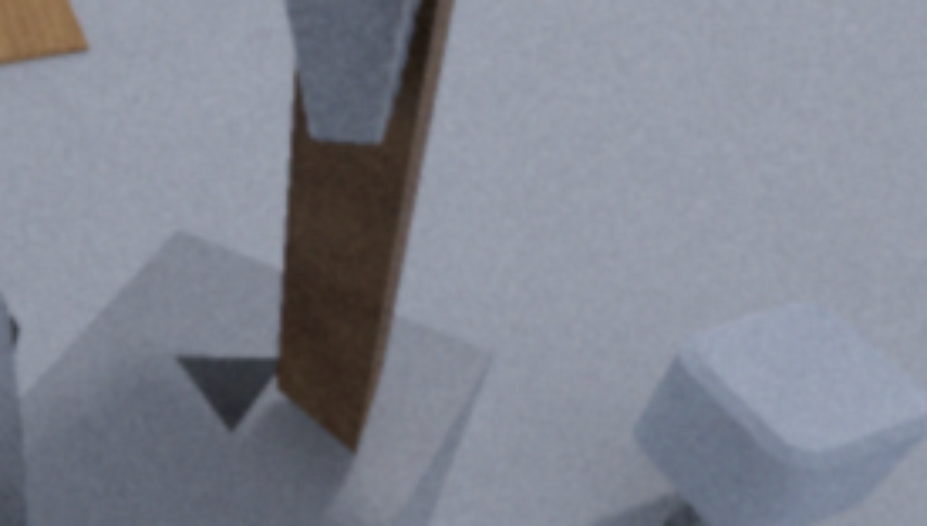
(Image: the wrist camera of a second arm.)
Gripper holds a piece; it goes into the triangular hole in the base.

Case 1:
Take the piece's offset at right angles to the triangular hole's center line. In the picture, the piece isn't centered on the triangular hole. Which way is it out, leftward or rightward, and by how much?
Rightward, 13.2 mm

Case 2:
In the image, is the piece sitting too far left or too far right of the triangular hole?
Right

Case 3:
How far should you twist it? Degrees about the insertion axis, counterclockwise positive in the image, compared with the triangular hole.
-12

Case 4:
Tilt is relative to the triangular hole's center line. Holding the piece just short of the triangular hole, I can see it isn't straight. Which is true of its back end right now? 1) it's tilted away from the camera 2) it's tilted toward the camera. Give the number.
2

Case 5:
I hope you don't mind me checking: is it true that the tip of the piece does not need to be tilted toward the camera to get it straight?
No

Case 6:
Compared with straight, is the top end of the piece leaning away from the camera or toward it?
Toward

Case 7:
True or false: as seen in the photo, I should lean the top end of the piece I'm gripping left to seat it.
False

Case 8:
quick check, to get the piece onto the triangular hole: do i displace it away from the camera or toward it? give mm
away from the camera, 2.7 mm

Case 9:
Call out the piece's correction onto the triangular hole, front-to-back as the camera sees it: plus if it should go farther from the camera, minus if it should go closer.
+2.7 mm
